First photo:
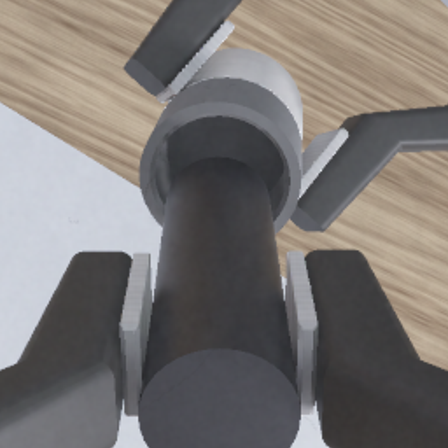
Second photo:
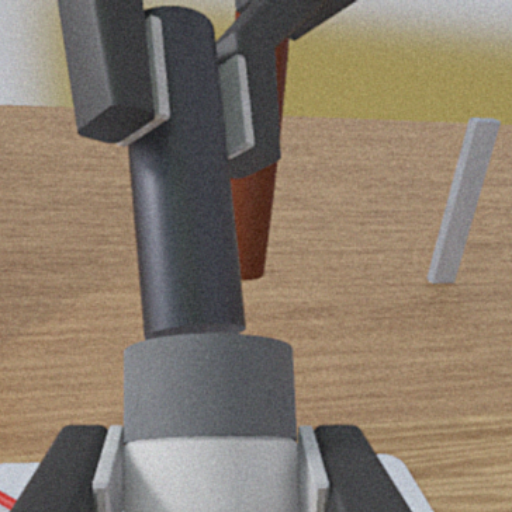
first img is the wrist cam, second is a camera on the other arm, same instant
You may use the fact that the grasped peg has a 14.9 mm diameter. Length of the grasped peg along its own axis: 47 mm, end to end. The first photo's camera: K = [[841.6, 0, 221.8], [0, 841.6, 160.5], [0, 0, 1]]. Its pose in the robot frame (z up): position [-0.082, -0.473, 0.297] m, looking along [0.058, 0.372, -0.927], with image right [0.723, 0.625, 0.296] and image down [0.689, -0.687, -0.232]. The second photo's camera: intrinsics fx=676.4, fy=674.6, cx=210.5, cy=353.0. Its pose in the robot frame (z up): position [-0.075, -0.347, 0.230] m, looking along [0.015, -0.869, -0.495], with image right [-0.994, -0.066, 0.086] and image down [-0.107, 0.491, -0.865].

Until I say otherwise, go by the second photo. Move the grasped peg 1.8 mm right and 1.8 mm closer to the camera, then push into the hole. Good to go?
No. Tilt the grasped peg's rear end 4.4 degrees right and 3.9 degrees farther from the camera, pivoting on its leading end. Then make that move, and slide it straight in.
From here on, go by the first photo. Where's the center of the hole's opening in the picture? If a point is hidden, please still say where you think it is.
(219, 179)
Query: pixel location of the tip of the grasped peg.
(218, 205)
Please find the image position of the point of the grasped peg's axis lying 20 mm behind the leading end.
(218, 274)
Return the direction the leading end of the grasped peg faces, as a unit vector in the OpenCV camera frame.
[-0.01, -0.37, 0.93]
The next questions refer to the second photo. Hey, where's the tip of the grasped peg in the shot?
(195, 333)
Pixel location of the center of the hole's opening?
(208, 352)
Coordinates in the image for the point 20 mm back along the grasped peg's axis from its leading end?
(182, 201)
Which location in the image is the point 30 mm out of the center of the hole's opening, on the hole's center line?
(204, 157)
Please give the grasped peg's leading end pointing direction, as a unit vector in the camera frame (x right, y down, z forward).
[0.10, 0.99, -0.13]
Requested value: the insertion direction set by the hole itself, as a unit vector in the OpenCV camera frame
[0.02, 0.98, -0.20]
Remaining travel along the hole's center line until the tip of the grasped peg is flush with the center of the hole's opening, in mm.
3.2 mm
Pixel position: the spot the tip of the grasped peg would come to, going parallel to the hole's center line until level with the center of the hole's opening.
(195, 355)
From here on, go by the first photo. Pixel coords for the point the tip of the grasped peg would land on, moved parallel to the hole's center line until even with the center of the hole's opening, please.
(220, 196)
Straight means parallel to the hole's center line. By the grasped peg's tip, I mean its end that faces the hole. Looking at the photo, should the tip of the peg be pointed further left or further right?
It should be pointed further right.
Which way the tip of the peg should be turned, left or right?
It should be turned to the right.
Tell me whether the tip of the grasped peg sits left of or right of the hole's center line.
Right
